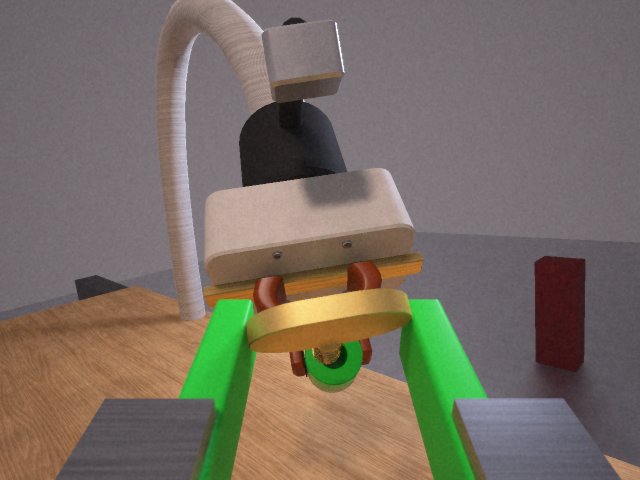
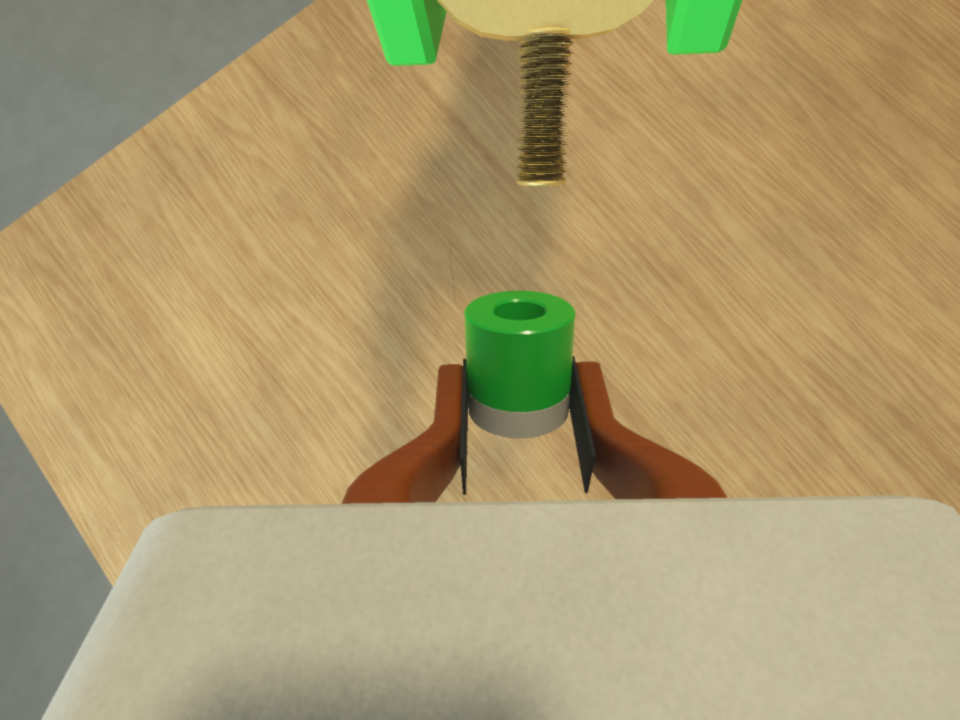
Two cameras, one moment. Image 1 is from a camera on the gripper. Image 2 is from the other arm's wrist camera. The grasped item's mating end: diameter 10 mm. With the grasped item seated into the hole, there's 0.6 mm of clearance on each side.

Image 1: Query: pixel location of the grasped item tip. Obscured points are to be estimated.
[326, 350]
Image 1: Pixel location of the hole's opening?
[333, 354]
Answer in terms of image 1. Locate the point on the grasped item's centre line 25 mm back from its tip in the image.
[327, 335]
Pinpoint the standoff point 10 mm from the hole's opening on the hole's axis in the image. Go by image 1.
[334, 349]
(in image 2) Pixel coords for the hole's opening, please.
[519, 309]
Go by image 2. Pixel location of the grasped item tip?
[541, 183]
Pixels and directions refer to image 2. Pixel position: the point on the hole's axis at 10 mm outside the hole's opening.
[520, 263]
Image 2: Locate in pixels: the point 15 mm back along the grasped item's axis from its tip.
[543, 96]
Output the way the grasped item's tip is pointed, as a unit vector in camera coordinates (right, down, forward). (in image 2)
[0.02, 0.90, 0.44]
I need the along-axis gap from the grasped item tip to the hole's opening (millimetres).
25
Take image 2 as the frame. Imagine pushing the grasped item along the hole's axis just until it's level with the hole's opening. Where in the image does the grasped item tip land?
[537, 303]
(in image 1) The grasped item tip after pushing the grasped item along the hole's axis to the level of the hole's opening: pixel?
[325, 363]
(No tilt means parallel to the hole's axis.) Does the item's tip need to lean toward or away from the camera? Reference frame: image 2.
It needs to lean away from the camera.
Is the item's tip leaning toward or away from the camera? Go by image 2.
It's leaning toward the camera.
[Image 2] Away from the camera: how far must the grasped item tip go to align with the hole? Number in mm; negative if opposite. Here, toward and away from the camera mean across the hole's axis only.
-3
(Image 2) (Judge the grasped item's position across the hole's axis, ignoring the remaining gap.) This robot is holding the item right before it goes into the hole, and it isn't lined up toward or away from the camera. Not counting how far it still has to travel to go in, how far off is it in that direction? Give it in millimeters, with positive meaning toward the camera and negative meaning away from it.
-3 mm
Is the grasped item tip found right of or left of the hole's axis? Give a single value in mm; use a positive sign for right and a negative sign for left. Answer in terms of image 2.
4
